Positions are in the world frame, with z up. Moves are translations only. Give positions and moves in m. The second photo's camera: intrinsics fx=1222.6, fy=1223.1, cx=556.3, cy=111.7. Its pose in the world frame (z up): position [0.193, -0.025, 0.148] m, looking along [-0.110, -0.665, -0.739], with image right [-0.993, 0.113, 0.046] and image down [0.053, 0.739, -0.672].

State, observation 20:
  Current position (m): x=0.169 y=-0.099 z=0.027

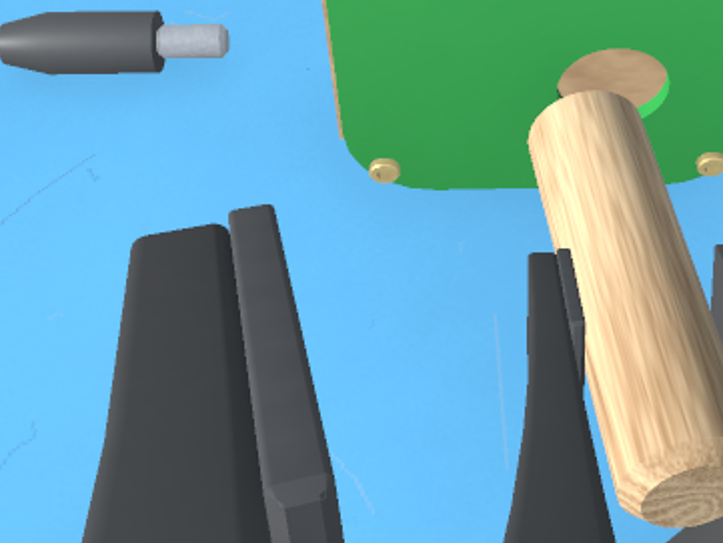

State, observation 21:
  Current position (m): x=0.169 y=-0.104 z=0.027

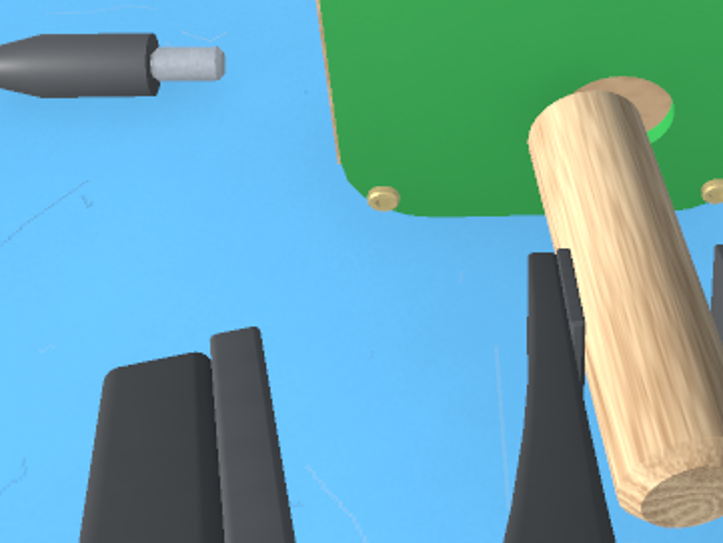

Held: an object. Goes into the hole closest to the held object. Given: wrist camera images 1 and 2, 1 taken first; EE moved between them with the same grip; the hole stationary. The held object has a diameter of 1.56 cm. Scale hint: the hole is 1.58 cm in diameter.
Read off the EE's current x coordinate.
0.169 m
